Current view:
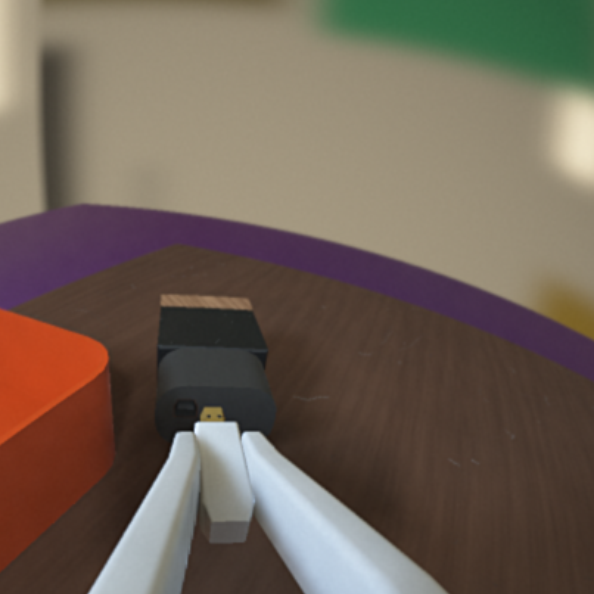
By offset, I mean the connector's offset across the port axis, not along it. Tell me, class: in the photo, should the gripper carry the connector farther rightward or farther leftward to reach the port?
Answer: It should carry it farther leftward.
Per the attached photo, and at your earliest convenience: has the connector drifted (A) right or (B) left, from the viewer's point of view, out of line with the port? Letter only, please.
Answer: A
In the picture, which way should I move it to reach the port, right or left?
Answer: left
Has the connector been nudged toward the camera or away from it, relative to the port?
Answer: Toward it
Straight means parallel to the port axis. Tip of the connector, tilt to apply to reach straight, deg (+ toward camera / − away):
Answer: 3.5°
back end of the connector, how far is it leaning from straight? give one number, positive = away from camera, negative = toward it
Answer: -3.5°
